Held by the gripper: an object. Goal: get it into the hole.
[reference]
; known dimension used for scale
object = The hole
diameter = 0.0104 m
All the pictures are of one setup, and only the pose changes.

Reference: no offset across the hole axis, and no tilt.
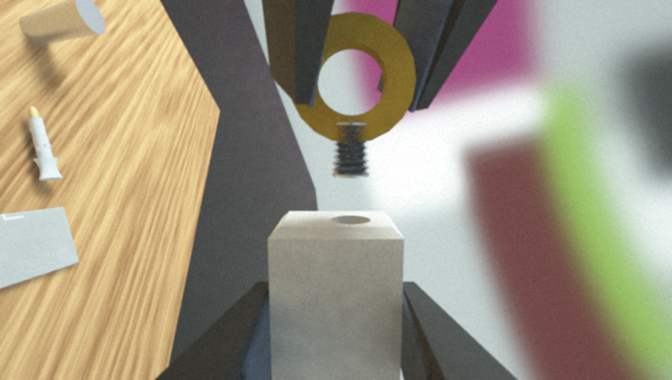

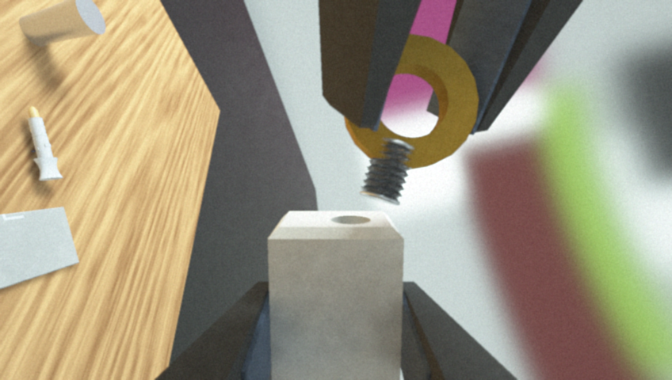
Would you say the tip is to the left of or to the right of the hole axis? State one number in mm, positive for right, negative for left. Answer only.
6.8

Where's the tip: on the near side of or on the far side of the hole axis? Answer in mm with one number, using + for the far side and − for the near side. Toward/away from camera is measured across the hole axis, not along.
-9.4
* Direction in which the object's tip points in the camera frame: [-0.30, 0.95, -0.06]

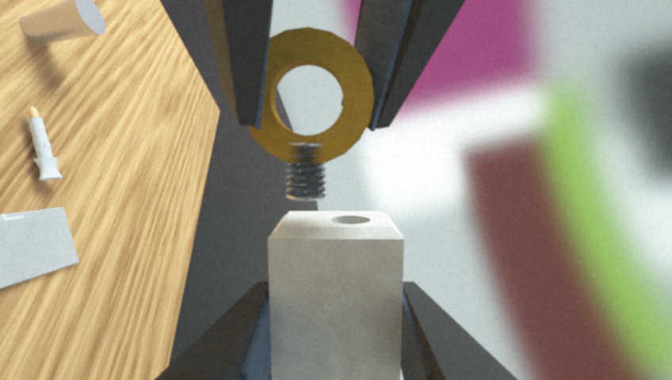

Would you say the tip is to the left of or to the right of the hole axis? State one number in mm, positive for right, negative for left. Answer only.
-11.1

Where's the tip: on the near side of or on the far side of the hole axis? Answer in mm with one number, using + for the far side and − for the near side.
-4.3
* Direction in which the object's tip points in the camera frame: [-0.03, 0.99, 0.14]

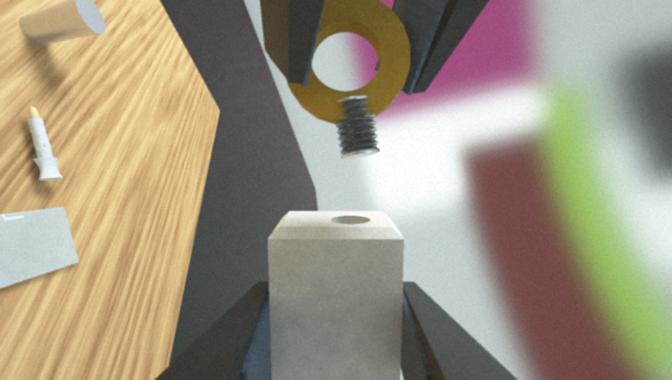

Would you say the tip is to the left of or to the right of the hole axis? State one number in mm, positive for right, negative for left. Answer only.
2.4

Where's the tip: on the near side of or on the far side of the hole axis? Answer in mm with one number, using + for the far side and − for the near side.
-3.9
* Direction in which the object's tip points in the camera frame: [0.16, 0.99, -0.02]

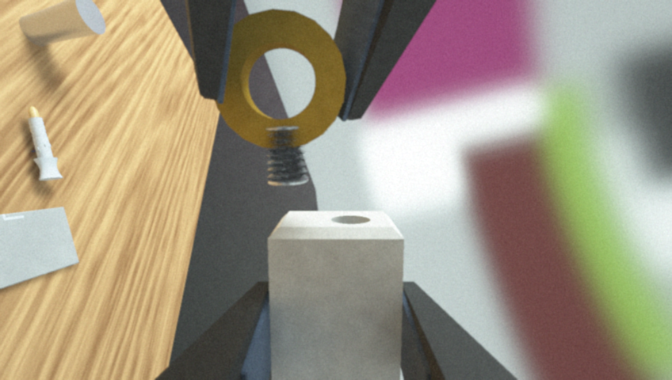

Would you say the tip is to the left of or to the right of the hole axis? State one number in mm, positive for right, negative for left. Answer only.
-15.5

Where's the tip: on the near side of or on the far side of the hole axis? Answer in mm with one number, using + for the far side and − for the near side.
-3.5
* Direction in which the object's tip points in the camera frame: [0.06, 0.98, 0.17]

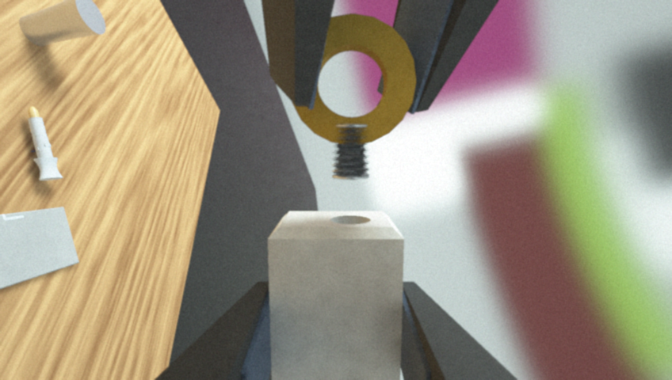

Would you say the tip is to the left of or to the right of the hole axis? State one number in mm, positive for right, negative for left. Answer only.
0.0

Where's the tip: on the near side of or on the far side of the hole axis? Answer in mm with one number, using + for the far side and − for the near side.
0.0
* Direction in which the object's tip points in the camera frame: [0.00, 0.99, 0.14]

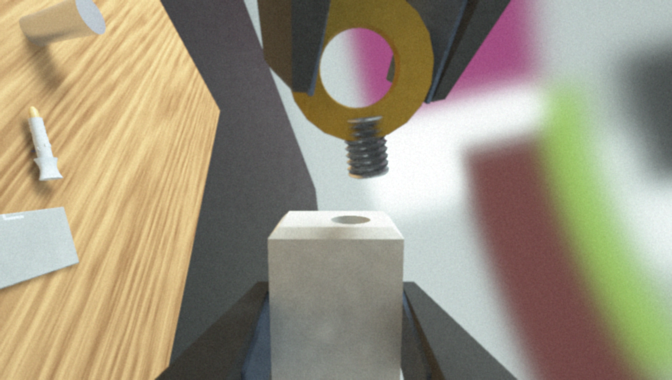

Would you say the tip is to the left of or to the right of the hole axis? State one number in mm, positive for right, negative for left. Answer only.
4.3

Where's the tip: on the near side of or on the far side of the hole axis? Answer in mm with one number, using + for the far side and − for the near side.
-6.8
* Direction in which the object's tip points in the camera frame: [0.12, 0.95, 0.30]

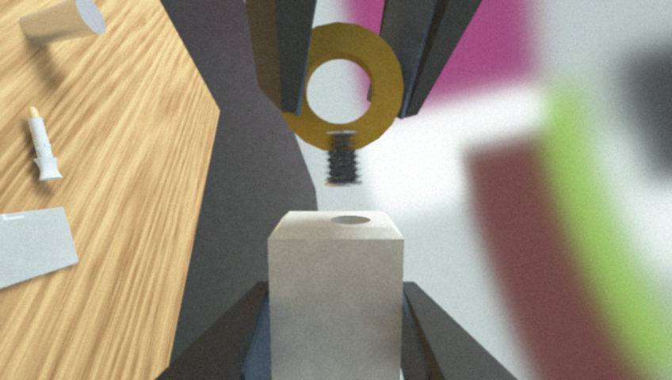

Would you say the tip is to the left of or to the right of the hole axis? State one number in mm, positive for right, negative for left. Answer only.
-1.9

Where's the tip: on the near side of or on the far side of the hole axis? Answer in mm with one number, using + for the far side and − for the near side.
-1.1
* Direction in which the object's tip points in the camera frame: [0.04, 0.99, 0.10]
